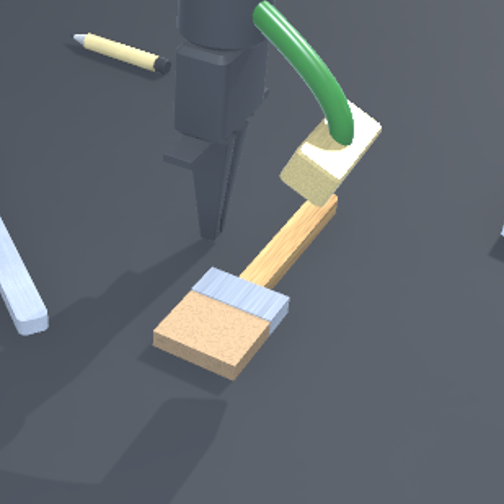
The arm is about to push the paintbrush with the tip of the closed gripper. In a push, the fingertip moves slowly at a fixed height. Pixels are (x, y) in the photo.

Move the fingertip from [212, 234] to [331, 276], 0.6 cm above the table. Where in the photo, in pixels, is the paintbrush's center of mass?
[250, 288]

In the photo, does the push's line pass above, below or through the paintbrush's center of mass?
Above it

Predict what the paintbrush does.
It slides, and turns clockwise by about 35° (seen from above).
